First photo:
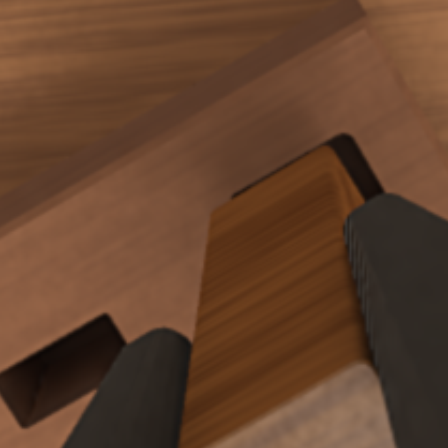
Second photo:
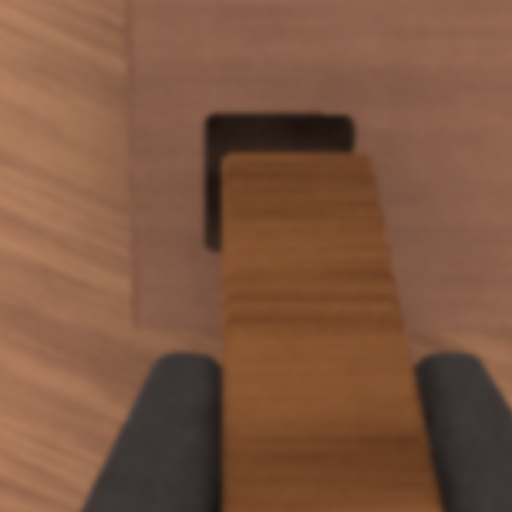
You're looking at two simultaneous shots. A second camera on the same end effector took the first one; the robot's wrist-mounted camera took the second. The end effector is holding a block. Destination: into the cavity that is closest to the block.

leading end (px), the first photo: (303, 236)
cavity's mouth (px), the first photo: (321, 224)
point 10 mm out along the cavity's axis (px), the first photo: (326, 247)
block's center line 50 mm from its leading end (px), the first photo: (318, 405)
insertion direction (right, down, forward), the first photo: [-0.04, -0.17, 0.98]
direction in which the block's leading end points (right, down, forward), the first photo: [-0.03, -0.18, 0.98]
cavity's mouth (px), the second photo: (278, 184)
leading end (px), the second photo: (296, 222)
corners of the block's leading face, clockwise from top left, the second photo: (222, 152), (372, 151), (367, 288), (223, 289)
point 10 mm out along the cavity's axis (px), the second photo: (279, 222)
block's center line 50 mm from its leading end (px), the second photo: (319, 475)
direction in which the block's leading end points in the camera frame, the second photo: [-0.02, -0.52, 0.85]
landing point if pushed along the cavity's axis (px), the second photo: (294, 197)
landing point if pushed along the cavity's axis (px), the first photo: (301, 221)
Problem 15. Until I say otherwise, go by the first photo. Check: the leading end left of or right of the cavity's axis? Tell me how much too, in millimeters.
left, 2 mm
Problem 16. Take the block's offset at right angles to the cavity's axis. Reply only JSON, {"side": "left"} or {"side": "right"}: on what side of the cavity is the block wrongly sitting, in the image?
{"side": "left"}
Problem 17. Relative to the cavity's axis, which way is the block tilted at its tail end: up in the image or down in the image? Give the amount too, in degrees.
0 degrees
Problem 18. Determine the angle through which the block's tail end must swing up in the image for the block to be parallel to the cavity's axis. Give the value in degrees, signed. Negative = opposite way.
0
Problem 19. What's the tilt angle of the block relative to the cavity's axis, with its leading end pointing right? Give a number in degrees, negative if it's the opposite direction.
1
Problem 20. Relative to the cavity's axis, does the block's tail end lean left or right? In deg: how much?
left, 1 degree
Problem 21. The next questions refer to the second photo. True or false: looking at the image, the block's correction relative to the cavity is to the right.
False
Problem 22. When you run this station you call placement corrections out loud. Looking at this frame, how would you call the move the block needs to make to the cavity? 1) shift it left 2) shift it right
1
